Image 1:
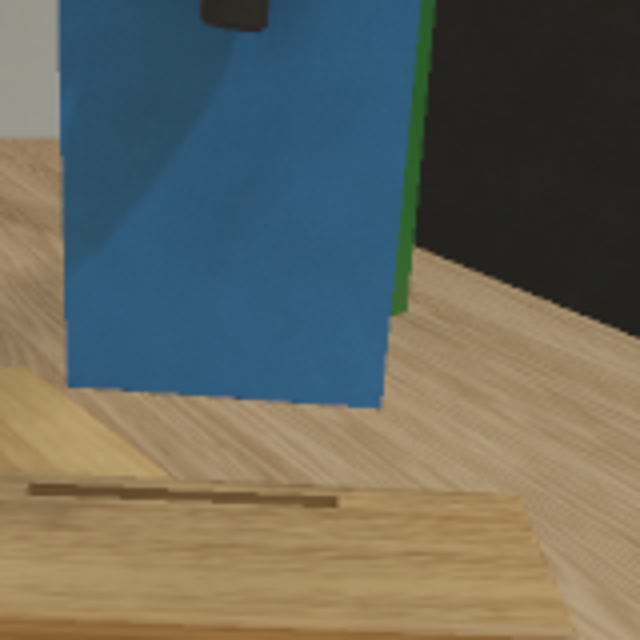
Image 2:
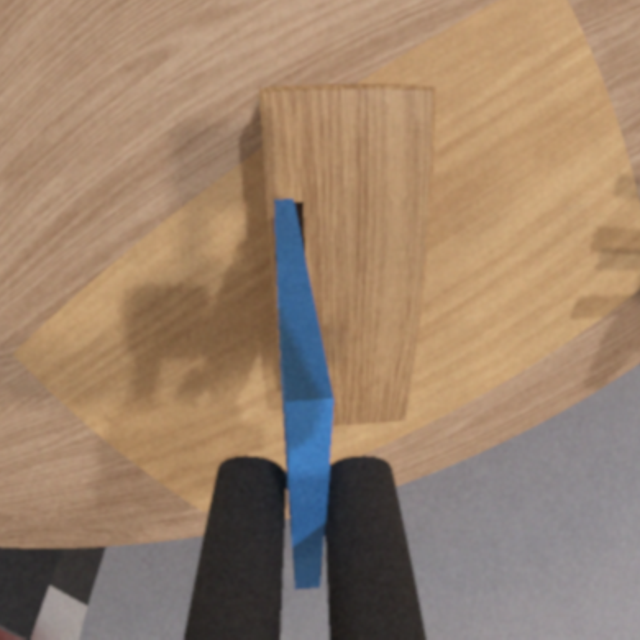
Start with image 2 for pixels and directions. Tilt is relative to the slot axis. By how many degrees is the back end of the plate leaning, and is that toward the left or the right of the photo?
4°, toward the right.

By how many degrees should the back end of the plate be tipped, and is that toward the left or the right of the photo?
4°, toward the left.

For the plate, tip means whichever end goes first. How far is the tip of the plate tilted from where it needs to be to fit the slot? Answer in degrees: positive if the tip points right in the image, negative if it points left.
-4°

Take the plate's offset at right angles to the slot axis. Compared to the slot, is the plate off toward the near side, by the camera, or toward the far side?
Toward the near side, 7.7 mm.

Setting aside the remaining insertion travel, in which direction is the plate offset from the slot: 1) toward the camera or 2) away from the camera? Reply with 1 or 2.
1

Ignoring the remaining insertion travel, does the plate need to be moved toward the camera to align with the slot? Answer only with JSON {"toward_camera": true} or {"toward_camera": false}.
{"toward_camera": false}

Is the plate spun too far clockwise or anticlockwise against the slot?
clockwise

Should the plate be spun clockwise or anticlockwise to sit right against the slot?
anticlockwise

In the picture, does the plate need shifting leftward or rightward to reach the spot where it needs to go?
It needs shifting rightward.
